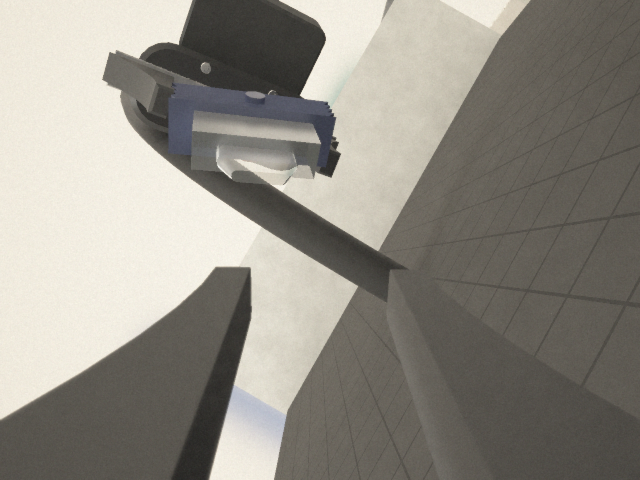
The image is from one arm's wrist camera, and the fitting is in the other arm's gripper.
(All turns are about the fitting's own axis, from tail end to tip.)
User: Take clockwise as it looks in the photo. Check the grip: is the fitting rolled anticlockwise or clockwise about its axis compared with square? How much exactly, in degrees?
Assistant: 15.4° anticlockwise
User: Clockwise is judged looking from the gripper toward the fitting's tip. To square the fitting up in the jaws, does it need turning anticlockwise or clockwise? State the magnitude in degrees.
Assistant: 15.4° anticlockwise
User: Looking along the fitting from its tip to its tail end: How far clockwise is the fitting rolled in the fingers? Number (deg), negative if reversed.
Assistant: -15.4
